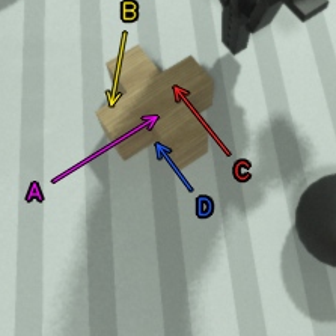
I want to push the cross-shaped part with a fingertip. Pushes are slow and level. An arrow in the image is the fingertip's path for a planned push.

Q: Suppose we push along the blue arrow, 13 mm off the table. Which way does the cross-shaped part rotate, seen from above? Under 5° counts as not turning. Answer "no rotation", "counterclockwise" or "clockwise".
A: clockwise
